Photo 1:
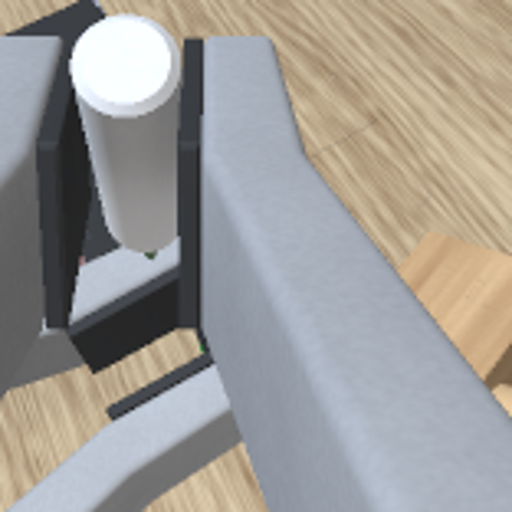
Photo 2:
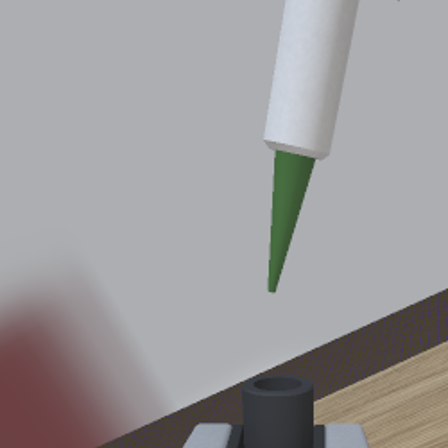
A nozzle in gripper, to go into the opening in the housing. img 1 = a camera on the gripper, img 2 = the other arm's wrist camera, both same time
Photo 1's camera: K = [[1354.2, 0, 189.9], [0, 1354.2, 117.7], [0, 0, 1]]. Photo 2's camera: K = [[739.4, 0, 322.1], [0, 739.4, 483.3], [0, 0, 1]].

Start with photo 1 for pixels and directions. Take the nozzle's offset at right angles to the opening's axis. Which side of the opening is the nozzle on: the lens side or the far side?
the lens side
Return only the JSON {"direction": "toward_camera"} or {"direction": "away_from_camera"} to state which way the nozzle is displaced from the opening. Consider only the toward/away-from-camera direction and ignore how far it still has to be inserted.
{"direction": "toward_camera"}
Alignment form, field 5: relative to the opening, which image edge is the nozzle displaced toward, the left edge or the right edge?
Left edge
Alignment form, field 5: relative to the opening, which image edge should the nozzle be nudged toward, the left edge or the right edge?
Right edge
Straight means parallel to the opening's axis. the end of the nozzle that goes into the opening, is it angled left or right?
left
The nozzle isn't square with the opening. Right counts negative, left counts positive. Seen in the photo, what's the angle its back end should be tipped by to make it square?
3°
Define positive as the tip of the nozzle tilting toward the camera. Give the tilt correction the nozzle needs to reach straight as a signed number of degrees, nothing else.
11
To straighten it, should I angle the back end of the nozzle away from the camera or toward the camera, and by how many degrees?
Away from the camera, 11 degrees
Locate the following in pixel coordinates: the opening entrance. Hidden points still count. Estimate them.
(222, 274)
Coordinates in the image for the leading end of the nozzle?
(151, 255)
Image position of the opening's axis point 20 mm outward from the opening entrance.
(209, 221)
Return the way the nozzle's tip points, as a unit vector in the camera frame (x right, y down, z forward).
[0.01, 0.34, 0.94]
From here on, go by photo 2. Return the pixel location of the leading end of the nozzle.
(271, 291)
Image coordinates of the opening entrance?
(277, 383)
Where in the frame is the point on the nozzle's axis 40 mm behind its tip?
(318, 22)
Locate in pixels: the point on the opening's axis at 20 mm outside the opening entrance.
(275, 276)
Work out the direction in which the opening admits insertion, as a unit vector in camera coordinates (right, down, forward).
[0.00, 0.92, 0.40]
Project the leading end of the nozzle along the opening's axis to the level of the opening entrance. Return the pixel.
(274, 399)
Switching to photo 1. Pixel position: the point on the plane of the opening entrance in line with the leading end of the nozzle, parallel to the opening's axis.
(167, 303)
